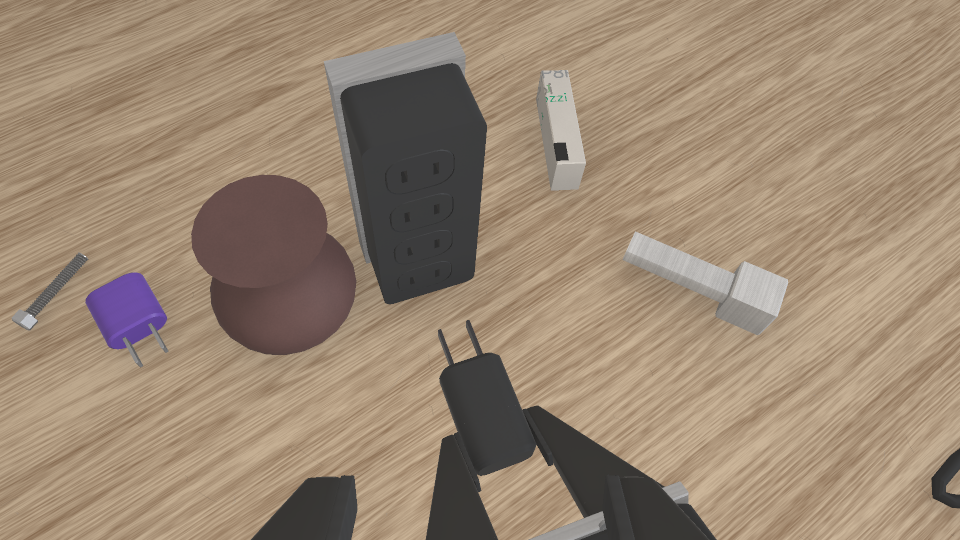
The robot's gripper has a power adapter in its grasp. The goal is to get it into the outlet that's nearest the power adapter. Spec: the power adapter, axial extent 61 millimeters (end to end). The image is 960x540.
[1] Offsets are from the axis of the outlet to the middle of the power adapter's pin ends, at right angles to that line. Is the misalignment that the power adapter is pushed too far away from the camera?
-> Yes
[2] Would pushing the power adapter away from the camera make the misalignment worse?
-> Yes
